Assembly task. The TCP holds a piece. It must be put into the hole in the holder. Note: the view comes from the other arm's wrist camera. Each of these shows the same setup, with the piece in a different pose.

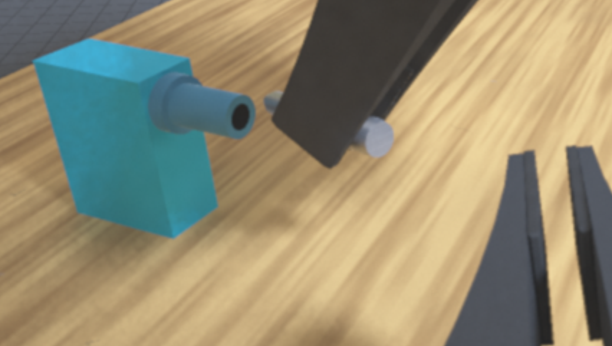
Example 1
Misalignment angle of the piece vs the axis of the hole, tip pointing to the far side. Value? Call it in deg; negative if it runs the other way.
18

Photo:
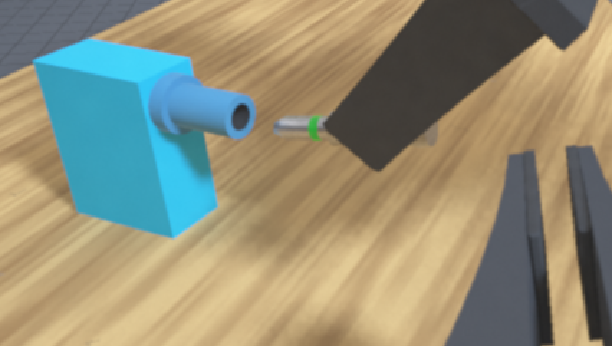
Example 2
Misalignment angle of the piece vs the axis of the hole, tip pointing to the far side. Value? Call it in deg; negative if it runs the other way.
-2

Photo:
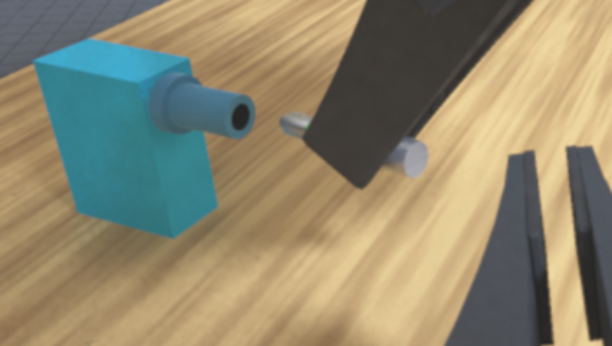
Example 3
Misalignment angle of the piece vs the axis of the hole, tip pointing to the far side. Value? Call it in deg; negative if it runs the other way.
12

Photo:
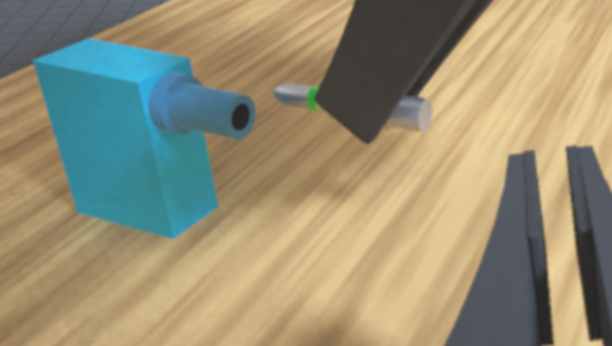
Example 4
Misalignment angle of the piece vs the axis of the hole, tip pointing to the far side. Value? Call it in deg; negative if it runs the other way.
-3

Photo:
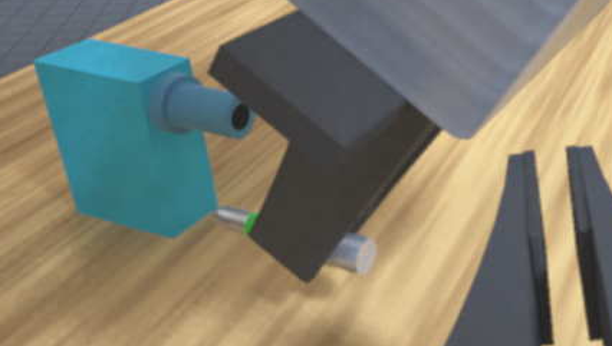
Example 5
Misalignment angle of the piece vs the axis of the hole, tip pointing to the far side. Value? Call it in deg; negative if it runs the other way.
1

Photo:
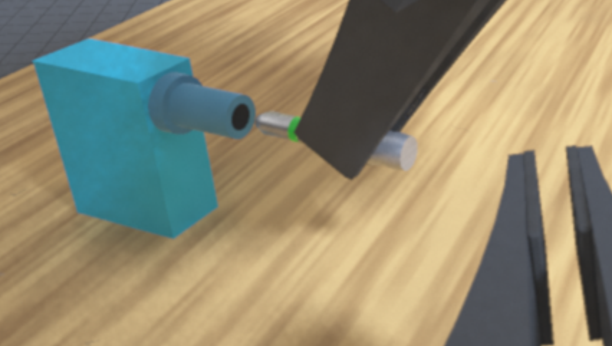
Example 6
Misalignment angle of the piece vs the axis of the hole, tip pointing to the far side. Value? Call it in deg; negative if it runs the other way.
0

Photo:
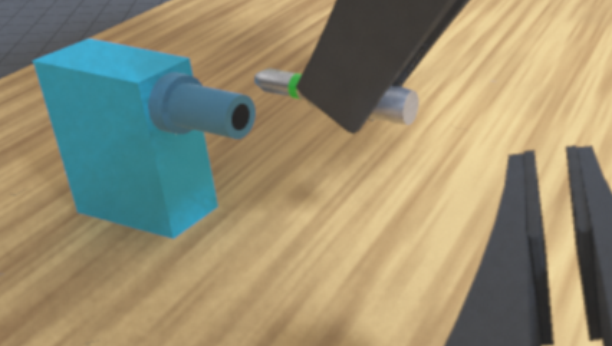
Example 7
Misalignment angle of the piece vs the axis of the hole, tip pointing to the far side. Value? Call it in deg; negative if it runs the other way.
-2
